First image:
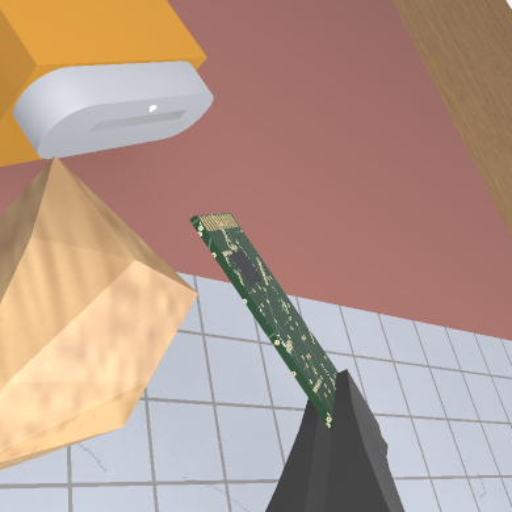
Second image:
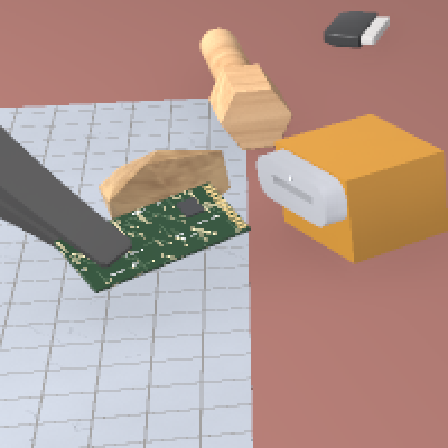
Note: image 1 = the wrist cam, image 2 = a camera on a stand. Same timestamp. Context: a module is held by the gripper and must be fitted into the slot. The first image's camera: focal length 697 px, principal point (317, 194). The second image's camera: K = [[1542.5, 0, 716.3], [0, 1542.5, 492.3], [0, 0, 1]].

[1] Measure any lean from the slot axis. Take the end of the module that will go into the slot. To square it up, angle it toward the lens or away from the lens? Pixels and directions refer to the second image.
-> Toward the lens

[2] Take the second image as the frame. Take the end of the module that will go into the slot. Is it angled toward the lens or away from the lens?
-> Away from the lens

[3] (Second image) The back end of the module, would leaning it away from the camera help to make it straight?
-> Yes

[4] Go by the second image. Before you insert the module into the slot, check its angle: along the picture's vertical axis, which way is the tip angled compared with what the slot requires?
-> Up

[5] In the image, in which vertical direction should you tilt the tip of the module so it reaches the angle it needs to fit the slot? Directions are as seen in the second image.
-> Down

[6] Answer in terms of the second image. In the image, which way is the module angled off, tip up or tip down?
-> Tip up

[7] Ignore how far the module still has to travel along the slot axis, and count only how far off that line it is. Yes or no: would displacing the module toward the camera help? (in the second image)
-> No

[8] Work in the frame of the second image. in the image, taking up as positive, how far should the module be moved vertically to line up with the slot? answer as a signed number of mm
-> -0.9 mm

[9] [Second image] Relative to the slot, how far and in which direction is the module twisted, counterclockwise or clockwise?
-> It's twisted 25° clockwise.

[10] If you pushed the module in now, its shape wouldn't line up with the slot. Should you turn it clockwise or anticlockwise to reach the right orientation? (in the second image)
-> Turn it anticlockwise.

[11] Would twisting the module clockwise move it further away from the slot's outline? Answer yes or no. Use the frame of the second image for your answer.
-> Yes
